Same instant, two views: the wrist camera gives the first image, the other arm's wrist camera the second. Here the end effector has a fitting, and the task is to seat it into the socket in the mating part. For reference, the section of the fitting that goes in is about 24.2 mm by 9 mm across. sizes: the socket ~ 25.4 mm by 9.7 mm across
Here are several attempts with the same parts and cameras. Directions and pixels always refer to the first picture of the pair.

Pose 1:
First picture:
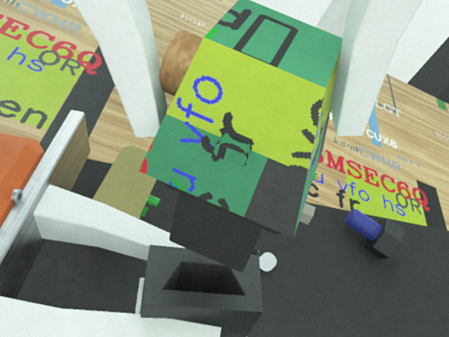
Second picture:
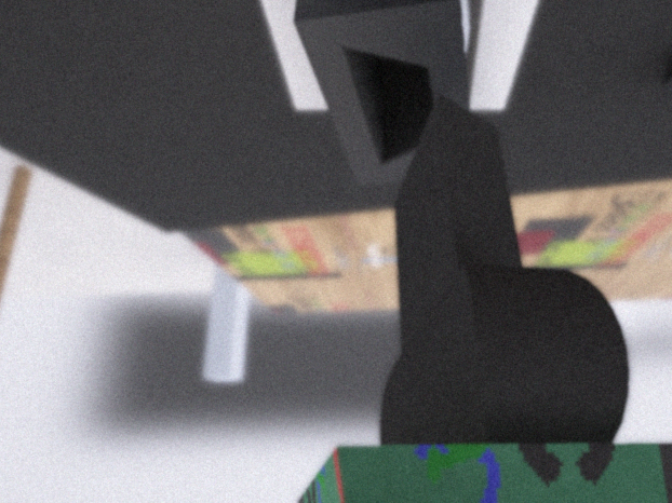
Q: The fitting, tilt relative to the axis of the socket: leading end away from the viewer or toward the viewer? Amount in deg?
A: Toward, 2°
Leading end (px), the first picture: (210, 246)
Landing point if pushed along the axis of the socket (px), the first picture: (205, 260)
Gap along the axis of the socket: 8.8 mm

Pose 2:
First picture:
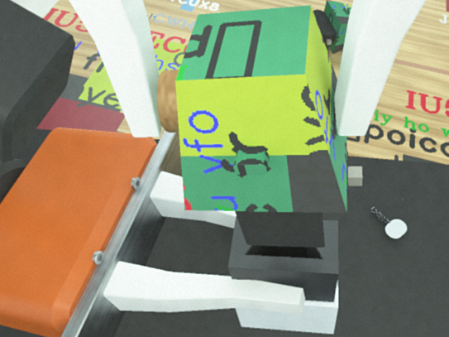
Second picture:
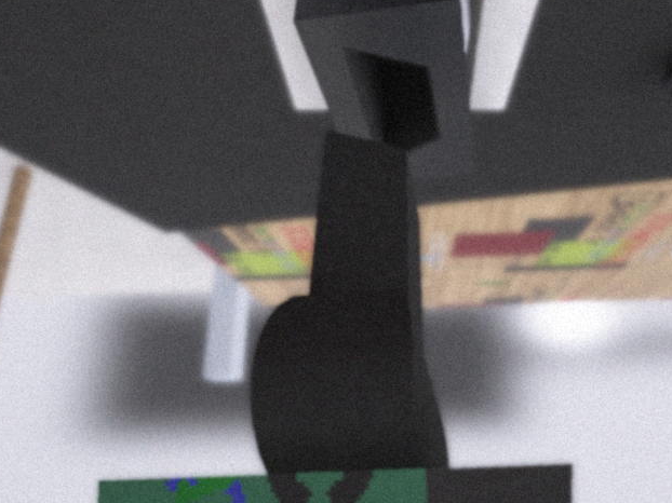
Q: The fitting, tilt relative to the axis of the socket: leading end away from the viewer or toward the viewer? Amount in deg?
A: Toward, 1°
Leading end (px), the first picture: (286, 234)
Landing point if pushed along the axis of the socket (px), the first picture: (287, 251)
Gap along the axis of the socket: 11.7 mm

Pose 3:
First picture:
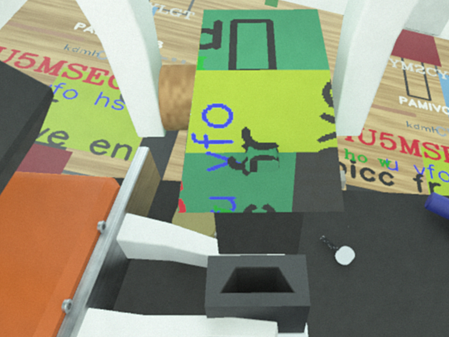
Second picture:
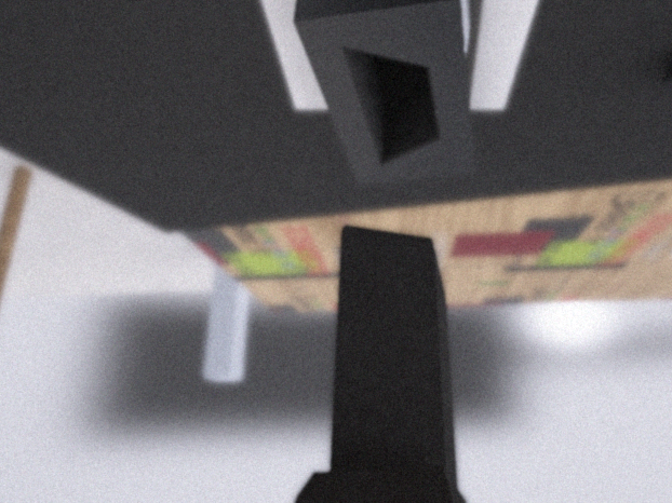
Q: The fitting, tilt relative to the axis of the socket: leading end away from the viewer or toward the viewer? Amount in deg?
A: 0°
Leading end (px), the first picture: (257, 242)
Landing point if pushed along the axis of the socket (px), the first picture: (257, 279)
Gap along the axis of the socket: 24.6 mm
